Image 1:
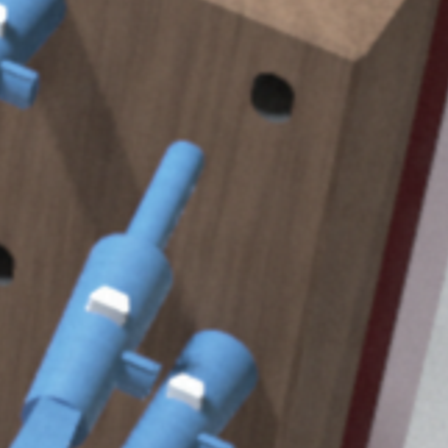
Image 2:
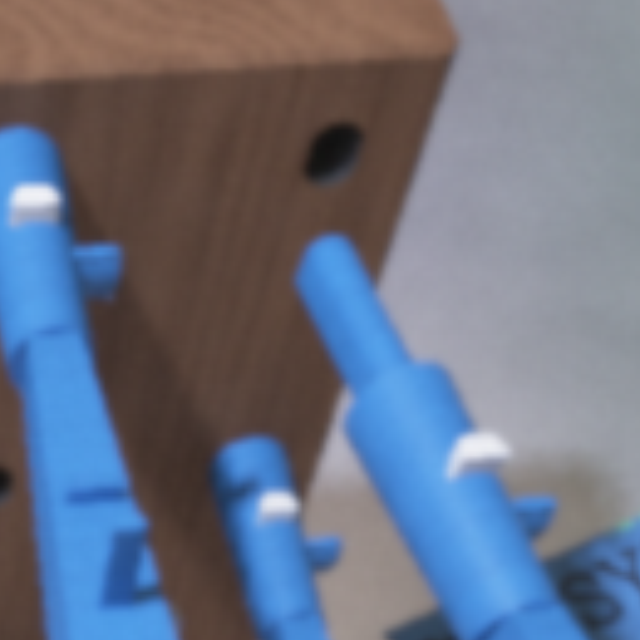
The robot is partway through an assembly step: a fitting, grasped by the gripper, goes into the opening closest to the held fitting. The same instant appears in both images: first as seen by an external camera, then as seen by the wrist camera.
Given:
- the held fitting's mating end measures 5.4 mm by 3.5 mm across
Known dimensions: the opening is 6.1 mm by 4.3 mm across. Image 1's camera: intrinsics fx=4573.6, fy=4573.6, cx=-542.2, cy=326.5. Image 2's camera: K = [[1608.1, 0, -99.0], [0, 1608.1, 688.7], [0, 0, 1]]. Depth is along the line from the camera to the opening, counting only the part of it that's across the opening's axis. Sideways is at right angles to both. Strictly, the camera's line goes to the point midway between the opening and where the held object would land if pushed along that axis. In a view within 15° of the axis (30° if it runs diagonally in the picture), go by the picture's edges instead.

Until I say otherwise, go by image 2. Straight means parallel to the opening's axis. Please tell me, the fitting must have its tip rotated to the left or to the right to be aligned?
To the right.

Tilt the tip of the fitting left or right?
Right

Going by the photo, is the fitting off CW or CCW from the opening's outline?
It's off 8.1° CW.

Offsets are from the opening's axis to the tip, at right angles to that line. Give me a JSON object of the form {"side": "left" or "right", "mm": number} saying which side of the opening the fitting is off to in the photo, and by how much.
{"side": "left", "mm": 3.3}

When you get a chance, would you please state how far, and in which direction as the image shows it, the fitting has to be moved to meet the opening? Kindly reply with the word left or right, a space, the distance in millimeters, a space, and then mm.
right 3.3 mm

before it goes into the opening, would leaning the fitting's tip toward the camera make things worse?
yes

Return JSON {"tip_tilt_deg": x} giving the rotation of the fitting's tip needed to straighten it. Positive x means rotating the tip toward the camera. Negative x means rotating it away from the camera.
{"tip_tilt_deg": -3.4}

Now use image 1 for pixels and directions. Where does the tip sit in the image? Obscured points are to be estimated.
[184, 162]

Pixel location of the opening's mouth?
[272, 97]

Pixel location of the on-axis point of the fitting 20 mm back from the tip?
[110, 310]

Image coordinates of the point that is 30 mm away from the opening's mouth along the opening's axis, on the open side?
[124, 302]

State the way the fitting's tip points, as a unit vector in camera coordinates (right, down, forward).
[0.42, -0.68, 0.60]

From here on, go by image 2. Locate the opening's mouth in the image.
[333, 154]

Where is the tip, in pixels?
[322, 263]

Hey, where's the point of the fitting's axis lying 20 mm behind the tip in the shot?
[427, 464]

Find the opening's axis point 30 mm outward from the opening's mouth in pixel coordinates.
[438, 445]

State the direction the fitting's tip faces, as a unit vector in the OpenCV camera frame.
[-0.22, -0.82, 0.52]

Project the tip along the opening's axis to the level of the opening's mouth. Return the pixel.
[289, 164]

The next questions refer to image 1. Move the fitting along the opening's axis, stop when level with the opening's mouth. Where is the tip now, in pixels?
[238, 89]

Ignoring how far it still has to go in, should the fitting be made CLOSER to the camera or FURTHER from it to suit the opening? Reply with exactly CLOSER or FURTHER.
CLOSER

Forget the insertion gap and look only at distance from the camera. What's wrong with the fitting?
Too far from the camera.
